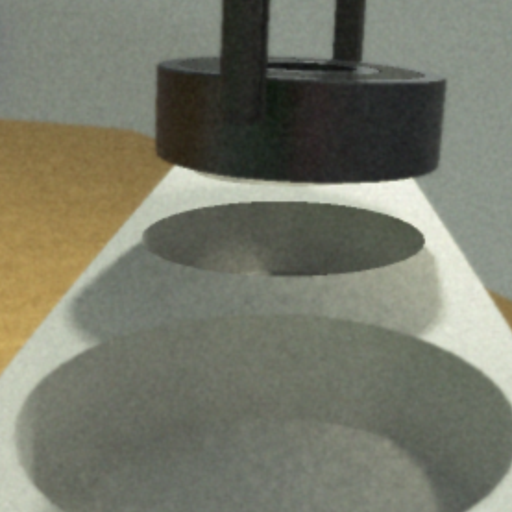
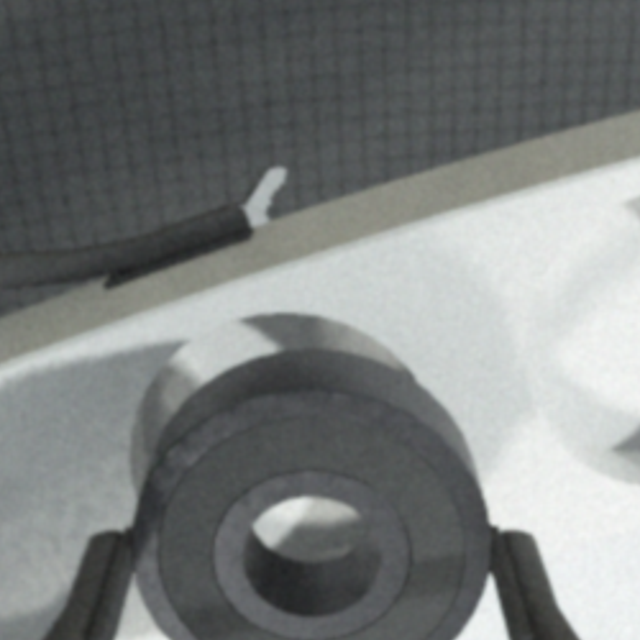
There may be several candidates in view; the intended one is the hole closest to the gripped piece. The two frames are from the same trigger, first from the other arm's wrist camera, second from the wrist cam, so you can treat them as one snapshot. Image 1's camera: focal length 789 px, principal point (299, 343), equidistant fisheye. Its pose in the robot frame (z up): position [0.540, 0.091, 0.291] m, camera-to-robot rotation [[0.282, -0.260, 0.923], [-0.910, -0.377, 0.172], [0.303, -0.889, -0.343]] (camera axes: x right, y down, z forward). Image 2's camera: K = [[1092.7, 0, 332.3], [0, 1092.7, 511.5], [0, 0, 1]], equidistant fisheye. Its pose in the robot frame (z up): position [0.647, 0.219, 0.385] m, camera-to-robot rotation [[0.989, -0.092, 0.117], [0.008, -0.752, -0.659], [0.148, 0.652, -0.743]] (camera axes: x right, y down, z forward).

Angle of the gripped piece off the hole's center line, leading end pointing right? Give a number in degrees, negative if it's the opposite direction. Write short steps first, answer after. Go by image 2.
Leading end at (312, 507)
10 mm back along its center line: (311, 544)
If it were straight, that would be at (312, 541)
The difference has a component of 1.1 px left
At about 8.03 px/mm, that's 1.1 / 8.03 = 0.1 mm
Its back end leans asin(0.1 / 10) = 1° that way, so its leading end points right
So: 1
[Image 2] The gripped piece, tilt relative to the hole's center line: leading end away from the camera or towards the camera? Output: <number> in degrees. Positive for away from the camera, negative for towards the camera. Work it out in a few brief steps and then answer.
If it were straight, the gripped piece would be seen about 26° from end-on
It's seen about 28° from end-on
Its back end leans 28 - 26 = 2° away from the camera, so its leading end points towards the camera
So: -2
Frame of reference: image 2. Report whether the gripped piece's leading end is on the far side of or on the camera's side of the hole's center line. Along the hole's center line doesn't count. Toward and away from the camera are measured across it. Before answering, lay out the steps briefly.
Image 2: leading end at (312, 507), hole at (285, 463)
Image 1: leading end at (297, 151), hole at (283, 232)
Let g be the gap along the axis, d the offset away from image 2's camera, and s the offset to the right in image 2
s ≈ 3.8 mm
In image 2 it looks 5.6 mm out along the axis: 0.4 g + 0.92 d - 0.03 s = 5.6
In image 1 it looks 12.8 mm out along the axis: 0.97 g - 0.09 d + 0.24 s = 12.8
Solving: g = 12.3 mm, d = 0.8 mm
So: far side
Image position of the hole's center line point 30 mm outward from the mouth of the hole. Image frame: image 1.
(285, 41)
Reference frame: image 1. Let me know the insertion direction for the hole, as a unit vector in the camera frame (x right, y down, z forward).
[-0.02, 0.92, 0.39]
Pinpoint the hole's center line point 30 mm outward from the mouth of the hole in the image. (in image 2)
(281, 564)
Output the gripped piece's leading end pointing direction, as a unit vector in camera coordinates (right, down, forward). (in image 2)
[-0.01, -0.47, 0.88]
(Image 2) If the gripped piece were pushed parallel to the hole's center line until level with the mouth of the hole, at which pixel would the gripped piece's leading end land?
(311, 469)
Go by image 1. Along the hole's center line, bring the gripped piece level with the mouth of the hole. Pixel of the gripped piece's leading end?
(296, 227)
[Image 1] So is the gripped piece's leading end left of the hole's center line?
no
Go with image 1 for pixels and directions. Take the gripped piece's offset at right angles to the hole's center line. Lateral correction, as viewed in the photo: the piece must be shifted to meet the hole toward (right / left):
Left
